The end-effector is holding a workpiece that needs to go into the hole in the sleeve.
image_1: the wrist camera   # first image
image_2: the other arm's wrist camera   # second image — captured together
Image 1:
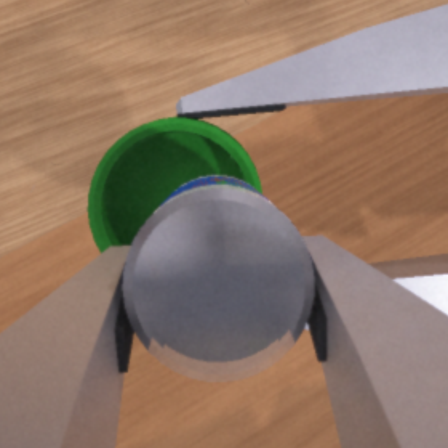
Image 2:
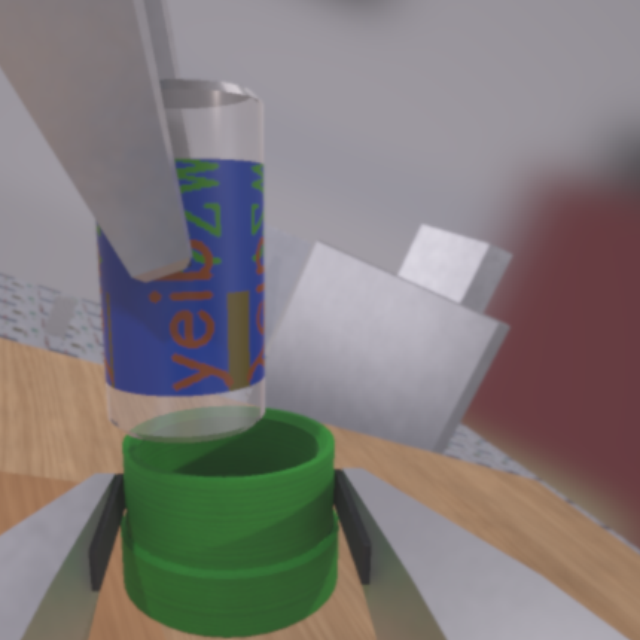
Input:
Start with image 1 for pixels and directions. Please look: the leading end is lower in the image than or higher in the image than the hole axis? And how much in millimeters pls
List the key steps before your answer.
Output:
Leading end at [216, 237], hole at [175, 206]
Gap along the axis ≈ 8.5 mm
Pushed straight in, it lands at [215, 234]
Its miss has a component of 28.0 px down in the image
Scale that way ≈ 3.46 px/mm
Offset = 28.0 / 3.46 = 8.1 mm
So: Lower, 8.1 mm

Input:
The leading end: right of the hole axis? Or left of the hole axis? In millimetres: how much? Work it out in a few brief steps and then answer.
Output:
Leading end at [216, 237], hole at [175, 206]
Gap along the axis ≈ 8.5 mm
Pushed straight in, it lands at [215, 234]
Its miss has a component of 40.2 px right
Scale that way ≈ 3.43 px/mm
Offset = 40.2 / 3.43 = 11.7 mm
So: Right, 11.7 mm
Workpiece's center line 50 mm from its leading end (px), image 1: [217, 269]
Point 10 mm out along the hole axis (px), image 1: [173, 208]
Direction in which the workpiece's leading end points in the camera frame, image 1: [-0.01, 0.04, 1.00]
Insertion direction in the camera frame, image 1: [-0.01, 0.04, 1.00]
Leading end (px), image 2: [187, 418]
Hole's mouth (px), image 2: [228, 437]
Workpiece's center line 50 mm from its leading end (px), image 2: [179, 188]
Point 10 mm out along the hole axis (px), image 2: [227, 397]
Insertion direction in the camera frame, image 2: [0.01, 0.97, 0.22]
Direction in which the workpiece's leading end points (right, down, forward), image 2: [0.01, 0.98, 0.22]
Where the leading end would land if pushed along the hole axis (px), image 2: [188, 454]

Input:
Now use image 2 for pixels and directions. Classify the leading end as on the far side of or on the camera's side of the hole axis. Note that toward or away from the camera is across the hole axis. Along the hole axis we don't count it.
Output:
Camera's side

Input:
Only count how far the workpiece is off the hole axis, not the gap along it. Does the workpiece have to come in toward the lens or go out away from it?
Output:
out
